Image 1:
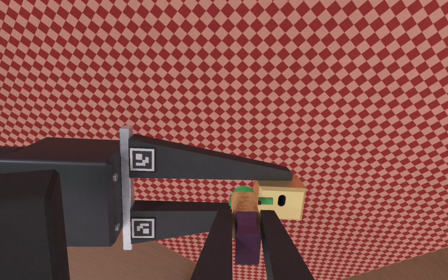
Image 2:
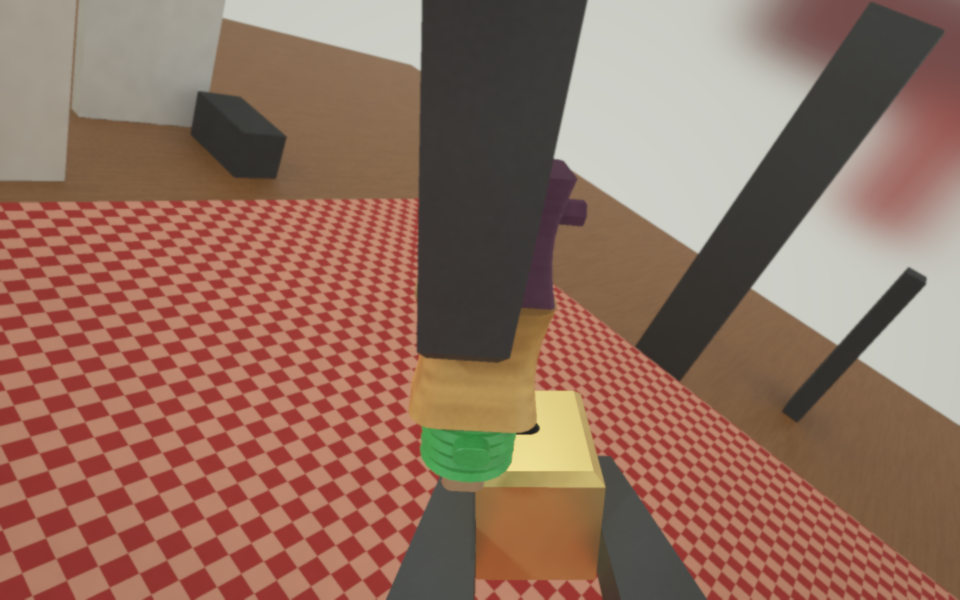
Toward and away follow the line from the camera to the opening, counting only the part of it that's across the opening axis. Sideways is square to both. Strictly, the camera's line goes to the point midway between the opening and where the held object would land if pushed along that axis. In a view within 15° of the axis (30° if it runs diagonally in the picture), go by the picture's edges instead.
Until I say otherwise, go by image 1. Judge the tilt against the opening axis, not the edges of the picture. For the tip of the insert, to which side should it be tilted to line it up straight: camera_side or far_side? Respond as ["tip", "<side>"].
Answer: ["tip", "far_side"]

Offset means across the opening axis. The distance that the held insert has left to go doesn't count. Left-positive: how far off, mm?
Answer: 21 mm

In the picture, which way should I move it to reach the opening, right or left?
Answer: right

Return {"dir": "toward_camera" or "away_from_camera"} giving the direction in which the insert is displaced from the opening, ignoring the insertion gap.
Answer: {"dir": "toward_camera"}

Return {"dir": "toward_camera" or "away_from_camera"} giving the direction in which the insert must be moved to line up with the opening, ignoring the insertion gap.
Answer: {"dir": "away_from_camera"}

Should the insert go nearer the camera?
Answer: No

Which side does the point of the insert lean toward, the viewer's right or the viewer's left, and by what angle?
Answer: The viewer's right, 5°

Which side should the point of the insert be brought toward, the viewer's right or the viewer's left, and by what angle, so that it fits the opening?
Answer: The viewer's left, 5°

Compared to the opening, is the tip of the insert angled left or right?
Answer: Right.
